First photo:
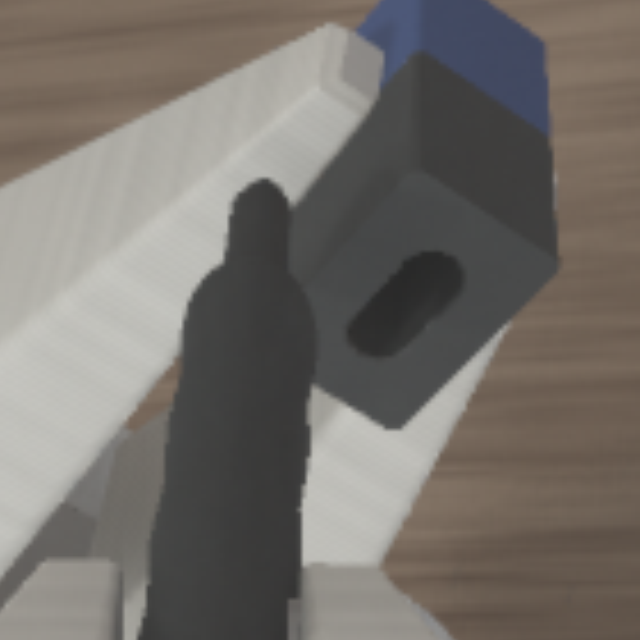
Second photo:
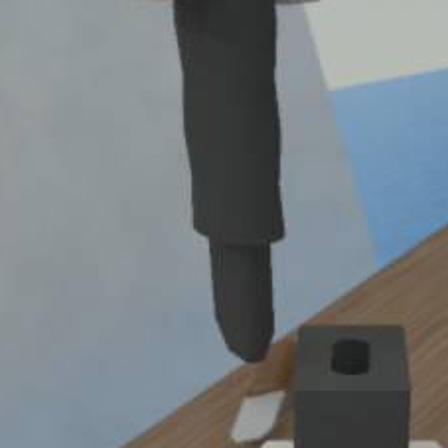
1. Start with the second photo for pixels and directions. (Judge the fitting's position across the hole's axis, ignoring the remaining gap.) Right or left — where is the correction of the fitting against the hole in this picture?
Right

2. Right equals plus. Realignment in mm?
9.7 mm

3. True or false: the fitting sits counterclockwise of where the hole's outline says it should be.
True.

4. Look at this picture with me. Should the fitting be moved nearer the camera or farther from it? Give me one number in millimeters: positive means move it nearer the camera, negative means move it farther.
+0.7 mm

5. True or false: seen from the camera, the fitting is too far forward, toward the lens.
False

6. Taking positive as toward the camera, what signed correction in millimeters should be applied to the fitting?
+0.7 mm
